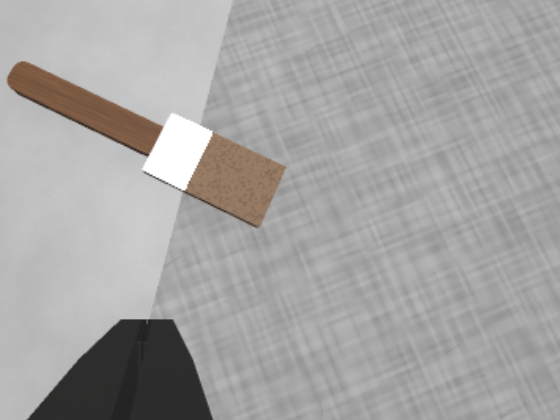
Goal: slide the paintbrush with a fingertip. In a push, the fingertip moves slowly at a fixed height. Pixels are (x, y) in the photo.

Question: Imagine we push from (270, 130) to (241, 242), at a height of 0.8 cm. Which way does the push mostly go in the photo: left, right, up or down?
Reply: down

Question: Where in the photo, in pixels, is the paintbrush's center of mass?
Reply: (157, 143)

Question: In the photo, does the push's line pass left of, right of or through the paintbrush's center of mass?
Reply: Right of it

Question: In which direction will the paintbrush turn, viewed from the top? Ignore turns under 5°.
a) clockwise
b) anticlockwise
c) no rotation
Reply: a
